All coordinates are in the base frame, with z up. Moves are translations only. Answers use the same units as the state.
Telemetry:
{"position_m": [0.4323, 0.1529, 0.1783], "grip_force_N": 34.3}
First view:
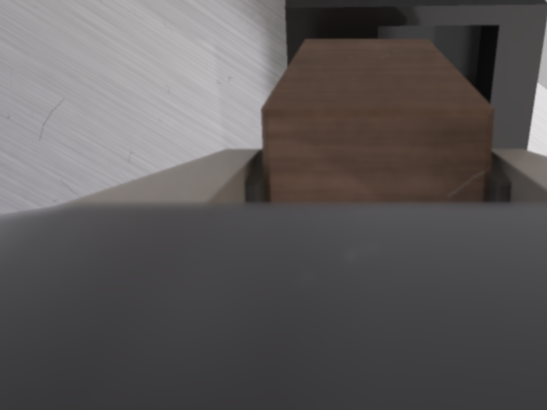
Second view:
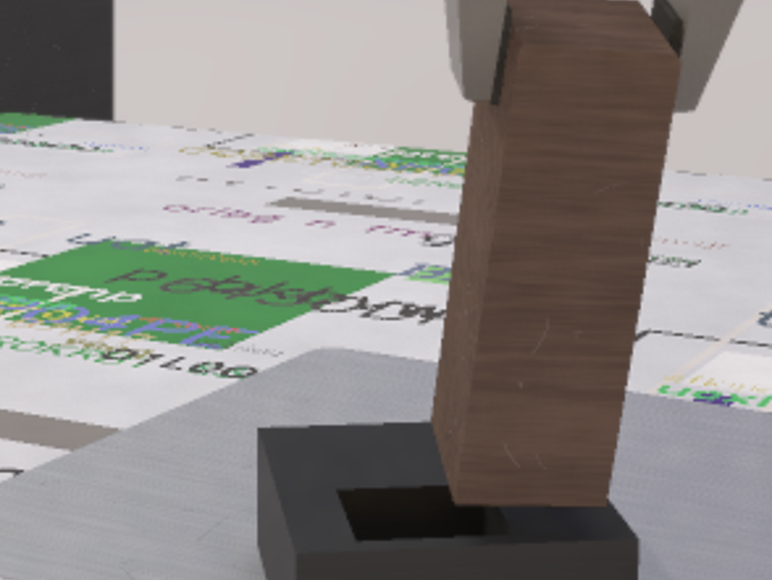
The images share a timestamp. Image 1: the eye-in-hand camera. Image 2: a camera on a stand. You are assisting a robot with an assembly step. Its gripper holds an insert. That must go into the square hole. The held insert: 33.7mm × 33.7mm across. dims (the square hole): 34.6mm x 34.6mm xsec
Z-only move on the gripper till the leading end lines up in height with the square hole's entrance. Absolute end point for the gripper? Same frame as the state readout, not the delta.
[0.4323, 0.1529, 0.1691]
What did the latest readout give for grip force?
34.3 N
